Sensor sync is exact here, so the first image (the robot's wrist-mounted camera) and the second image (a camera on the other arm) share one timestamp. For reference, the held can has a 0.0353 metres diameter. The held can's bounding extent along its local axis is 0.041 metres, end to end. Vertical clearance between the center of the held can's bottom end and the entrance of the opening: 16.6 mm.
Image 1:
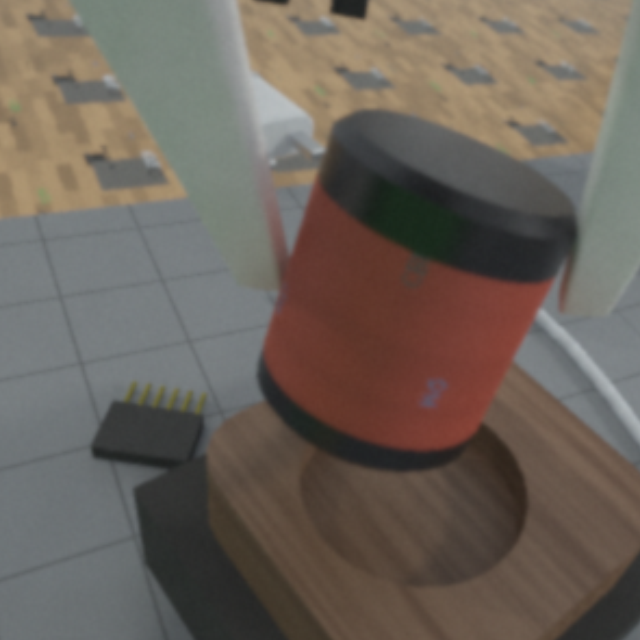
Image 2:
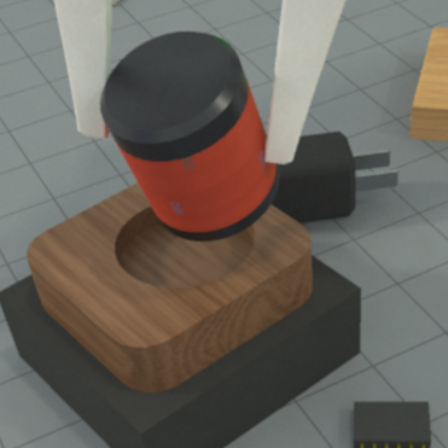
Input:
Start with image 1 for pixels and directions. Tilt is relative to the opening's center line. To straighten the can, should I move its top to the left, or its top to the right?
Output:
Top to the left

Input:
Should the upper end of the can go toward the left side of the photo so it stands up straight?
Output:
Yes

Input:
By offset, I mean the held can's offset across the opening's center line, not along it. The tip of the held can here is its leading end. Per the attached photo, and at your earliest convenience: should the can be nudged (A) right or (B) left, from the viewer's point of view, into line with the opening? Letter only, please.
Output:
A

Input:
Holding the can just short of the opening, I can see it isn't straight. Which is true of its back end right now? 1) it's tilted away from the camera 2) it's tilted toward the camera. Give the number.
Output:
1

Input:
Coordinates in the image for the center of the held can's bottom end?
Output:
[364, 403]

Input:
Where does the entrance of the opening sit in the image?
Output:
[416, 480]

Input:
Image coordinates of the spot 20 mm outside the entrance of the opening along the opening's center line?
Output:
[439, 404]

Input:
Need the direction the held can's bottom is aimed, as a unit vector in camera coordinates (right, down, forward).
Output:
[-0.37, 0.80, 0.47]

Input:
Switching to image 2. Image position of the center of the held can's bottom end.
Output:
[218, 193]

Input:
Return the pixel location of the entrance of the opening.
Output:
[184, 240]

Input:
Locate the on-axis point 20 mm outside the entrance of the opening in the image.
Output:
[175, 182]

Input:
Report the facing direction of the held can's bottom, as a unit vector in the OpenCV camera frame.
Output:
[0.24, 0.45, 0.86]

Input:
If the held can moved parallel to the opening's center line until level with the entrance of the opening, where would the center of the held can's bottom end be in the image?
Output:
[224, 241]

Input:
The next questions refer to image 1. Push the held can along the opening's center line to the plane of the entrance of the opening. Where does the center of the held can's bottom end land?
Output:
[352, 466]

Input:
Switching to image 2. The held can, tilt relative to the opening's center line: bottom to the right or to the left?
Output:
right

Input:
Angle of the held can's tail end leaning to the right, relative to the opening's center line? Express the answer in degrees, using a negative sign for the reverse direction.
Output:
-13
